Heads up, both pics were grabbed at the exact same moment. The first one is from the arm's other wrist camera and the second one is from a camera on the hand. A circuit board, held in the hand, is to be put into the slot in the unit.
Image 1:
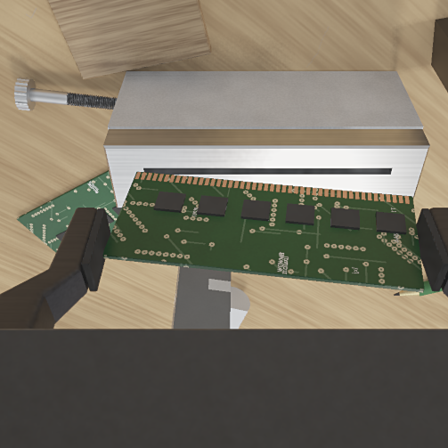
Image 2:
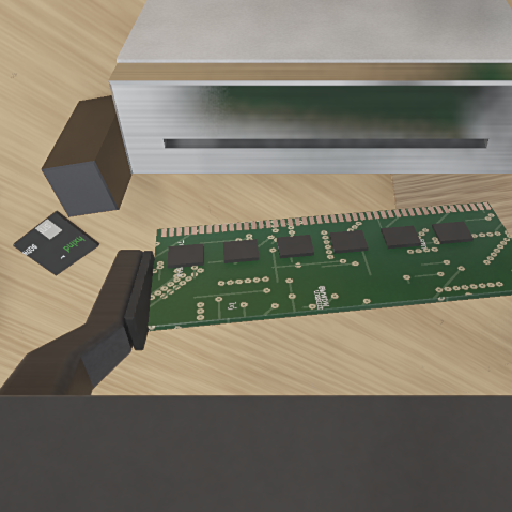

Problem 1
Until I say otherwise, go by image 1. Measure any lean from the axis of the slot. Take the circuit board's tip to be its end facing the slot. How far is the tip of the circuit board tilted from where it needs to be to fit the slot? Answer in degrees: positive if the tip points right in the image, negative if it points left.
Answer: +8°
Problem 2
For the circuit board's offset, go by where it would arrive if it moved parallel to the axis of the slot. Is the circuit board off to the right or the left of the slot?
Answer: It's off to the right.
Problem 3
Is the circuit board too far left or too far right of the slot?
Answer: right
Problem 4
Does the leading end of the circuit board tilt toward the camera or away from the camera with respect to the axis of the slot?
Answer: toward
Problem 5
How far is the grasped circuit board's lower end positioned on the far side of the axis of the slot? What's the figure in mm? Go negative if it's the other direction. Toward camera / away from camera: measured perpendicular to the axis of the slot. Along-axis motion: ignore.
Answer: -10.2
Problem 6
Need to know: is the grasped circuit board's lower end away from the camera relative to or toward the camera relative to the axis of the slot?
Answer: toward
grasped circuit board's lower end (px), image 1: (271, 184)
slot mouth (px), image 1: (267, 171)
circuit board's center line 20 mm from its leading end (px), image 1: (264, 227)
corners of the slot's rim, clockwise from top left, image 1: (145, 168), (389, 168), (388, 174), (146, 174)
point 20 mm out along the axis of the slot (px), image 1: (270, 205)
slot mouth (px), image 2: (325, 143)
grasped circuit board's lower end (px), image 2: (326, 217)
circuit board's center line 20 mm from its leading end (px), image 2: (339, 260)
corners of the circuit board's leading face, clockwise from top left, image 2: (165, 228), (479, 201), (478, 206), (166, 232)
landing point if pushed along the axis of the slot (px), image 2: (325, 173)
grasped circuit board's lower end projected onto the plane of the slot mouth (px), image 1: (268, 148)
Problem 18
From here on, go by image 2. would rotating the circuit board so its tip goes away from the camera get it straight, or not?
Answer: no
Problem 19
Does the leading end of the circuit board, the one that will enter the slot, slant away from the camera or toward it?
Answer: away
